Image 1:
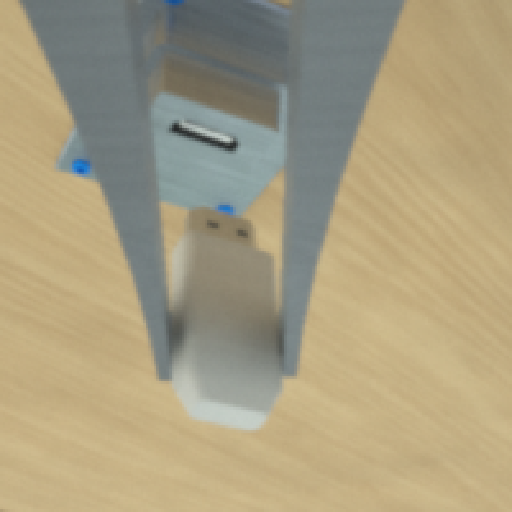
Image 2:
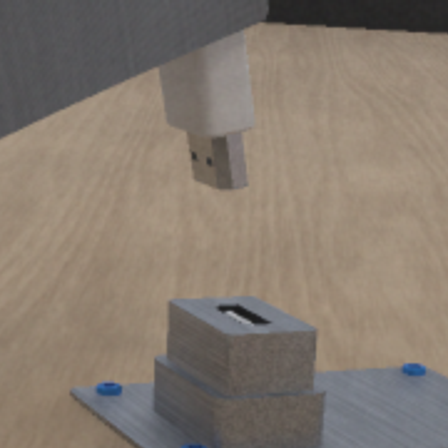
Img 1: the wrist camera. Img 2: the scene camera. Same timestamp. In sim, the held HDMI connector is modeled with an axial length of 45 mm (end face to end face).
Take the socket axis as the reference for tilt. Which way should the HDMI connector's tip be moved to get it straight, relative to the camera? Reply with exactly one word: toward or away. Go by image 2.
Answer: toward

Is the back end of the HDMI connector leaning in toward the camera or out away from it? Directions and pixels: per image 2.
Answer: toward

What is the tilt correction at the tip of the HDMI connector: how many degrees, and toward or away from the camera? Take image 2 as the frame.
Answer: 4° toward the camera

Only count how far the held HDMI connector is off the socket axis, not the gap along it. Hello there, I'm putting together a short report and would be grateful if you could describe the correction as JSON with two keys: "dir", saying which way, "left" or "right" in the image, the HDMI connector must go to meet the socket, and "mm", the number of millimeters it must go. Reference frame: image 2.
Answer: {"dir": "right", "mm": 4.8}

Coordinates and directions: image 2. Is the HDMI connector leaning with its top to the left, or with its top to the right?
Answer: Top to the left

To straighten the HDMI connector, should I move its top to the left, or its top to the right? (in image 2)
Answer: Top to the right

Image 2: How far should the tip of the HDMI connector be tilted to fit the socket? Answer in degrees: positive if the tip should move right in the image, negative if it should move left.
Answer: -10°

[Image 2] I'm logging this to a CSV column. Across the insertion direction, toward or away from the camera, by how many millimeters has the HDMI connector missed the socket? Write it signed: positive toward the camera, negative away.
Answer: -1.5

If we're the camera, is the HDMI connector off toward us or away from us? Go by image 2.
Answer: away from us
